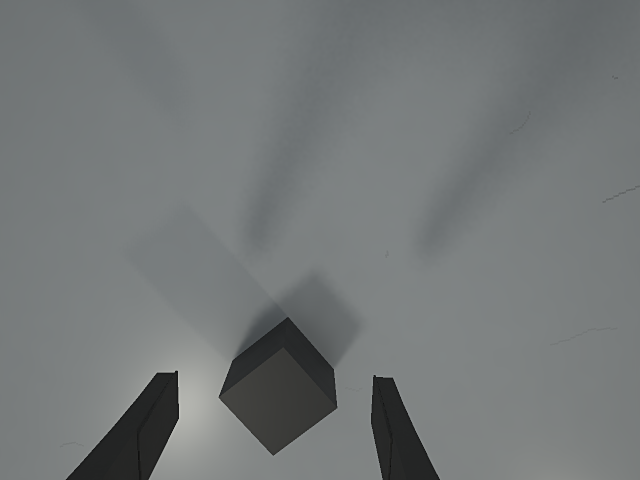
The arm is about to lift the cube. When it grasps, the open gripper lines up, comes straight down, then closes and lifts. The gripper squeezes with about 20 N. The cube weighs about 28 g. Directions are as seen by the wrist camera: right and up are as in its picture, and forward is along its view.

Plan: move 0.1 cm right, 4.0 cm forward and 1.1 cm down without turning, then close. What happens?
It's held firmly, and lifts cleanly.
